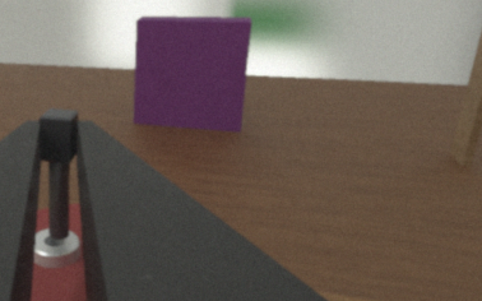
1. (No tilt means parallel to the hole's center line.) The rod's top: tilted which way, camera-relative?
Away from the camera.
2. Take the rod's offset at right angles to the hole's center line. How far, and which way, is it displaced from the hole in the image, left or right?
1.2 mm right
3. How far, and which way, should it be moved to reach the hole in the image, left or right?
1.2 mm left
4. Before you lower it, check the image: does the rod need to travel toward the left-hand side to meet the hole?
Yes
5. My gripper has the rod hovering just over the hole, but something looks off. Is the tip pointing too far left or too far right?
Too far left.
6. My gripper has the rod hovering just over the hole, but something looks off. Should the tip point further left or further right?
Further right.
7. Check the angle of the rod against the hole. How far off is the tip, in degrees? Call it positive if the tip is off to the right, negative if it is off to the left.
-2°
